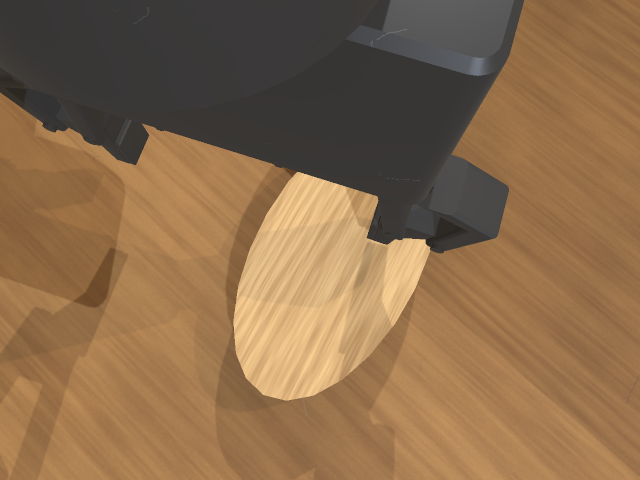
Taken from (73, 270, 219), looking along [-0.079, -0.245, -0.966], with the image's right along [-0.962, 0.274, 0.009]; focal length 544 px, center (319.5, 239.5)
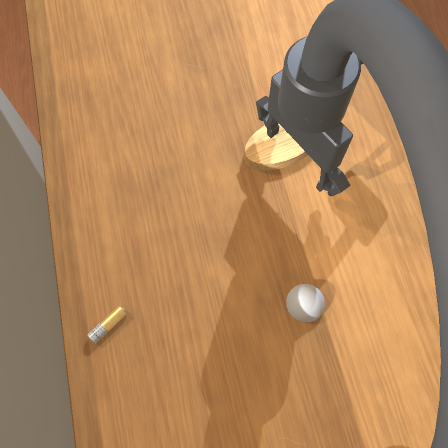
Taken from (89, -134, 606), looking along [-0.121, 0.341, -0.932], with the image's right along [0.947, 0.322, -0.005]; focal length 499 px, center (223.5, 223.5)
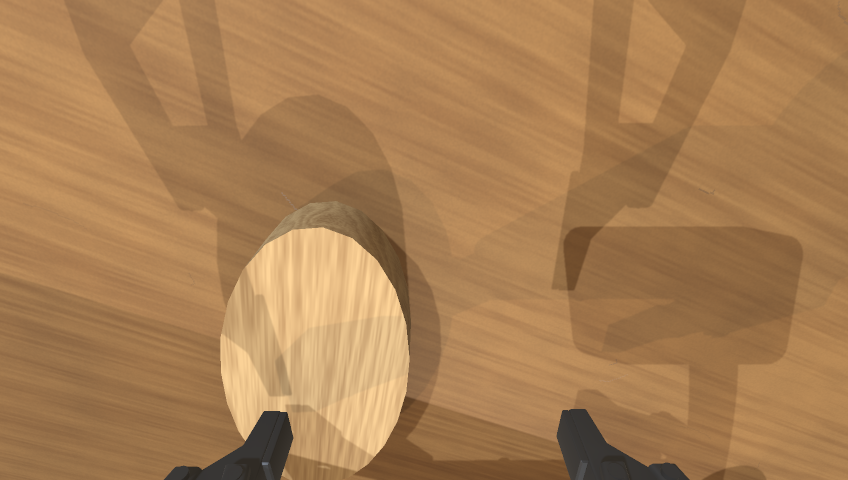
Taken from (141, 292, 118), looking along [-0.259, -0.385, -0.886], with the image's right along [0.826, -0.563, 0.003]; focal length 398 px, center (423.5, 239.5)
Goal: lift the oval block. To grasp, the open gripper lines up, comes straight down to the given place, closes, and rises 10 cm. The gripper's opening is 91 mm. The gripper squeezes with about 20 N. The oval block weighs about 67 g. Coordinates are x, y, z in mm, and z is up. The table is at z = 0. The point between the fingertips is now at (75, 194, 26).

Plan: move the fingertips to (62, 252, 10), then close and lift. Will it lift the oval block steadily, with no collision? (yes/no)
yes

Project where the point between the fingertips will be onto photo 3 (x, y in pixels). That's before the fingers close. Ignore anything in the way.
(292, 300)
